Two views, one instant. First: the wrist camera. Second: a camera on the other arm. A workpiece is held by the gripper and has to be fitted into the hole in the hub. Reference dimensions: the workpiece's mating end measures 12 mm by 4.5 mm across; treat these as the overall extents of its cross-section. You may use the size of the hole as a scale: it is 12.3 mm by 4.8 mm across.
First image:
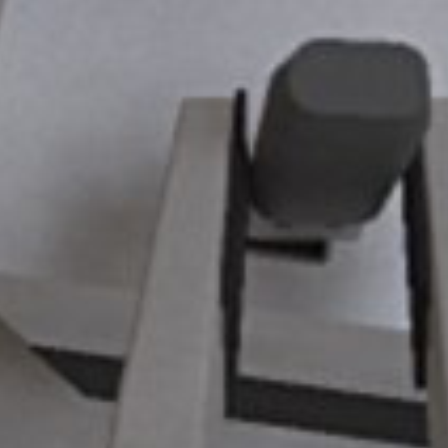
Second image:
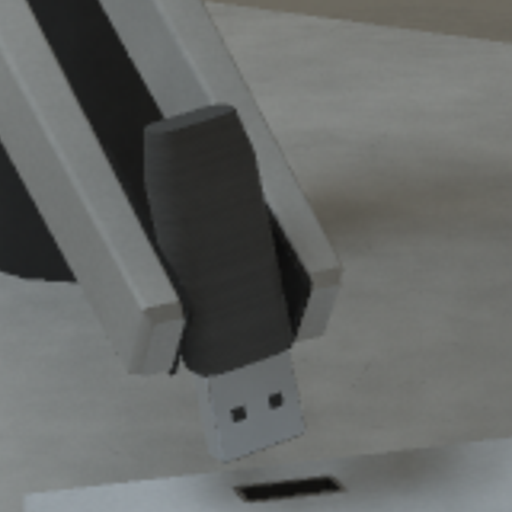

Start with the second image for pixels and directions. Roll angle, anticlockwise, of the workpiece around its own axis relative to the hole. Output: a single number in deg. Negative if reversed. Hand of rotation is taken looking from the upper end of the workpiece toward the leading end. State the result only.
+9

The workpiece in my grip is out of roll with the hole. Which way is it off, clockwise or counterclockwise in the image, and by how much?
Counterclockwise, by 9°.

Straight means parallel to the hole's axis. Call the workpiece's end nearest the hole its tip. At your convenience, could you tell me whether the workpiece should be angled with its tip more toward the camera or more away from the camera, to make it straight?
Toward

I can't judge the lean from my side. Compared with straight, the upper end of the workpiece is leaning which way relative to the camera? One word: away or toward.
toward
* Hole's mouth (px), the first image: (272, 231)
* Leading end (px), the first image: (303, 219)
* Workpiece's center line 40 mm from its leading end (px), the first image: (354, 91)
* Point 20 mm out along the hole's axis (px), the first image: (253, 173)
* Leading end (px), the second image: (258, 444)
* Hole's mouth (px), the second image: (289, 489)
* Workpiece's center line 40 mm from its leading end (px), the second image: (195, 144)
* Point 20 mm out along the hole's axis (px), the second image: (286, 338)
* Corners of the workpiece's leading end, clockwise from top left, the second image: (208, 455), (291, 424), (307, 433), (224, 465)
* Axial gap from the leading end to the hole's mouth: 6.4 mm
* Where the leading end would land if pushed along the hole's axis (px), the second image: (259, 492)
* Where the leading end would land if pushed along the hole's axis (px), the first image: (307, 236)
